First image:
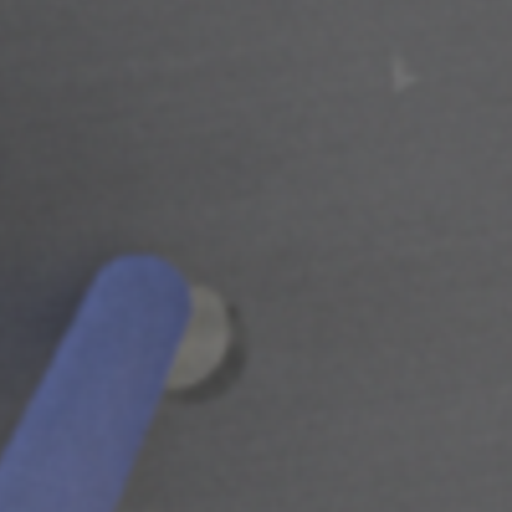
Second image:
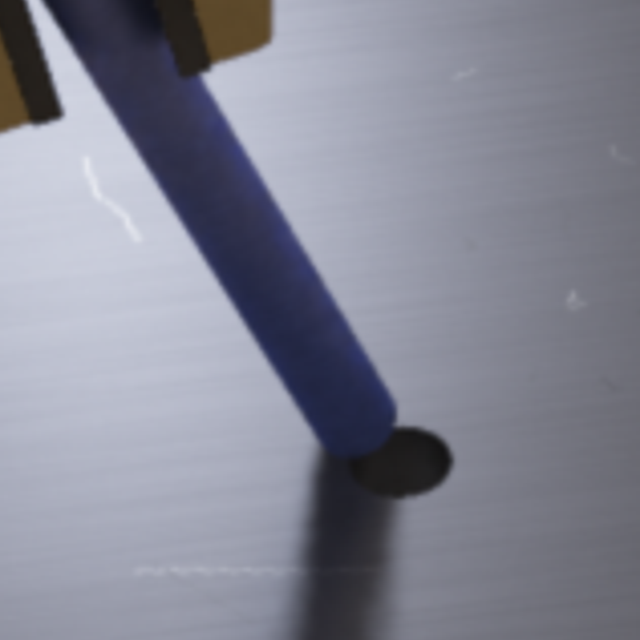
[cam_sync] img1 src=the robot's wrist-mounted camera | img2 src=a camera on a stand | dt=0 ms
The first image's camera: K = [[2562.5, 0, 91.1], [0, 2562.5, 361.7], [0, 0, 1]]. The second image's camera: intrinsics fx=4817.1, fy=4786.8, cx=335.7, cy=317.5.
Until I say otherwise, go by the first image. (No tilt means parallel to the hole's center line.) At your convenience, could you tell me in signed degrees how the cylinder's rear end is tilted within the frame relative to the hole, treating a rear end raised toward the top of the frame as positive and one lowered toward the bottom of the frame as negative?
-14°
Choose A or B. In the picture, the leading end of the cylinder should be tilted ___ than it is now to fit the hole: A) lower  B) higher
A
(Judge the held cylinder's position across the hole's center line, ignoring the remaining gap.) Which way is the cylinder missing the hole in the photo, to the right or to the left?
It's missing it to the left.
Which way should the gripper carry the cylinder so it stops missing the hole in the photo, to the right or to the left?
It should carry it to the right.
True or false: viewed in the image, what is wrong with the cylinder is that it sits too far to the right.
False
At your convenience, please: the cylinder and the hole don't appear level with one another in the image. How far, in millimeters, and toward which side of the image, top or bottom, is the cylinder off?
Toward the top, 2.8 mm
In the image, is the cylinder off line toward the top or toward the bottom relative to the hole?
Toward the top
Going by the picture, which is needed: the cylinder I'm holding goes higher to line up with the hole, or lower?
lower
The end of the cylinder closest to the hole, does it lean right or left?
It leans right.
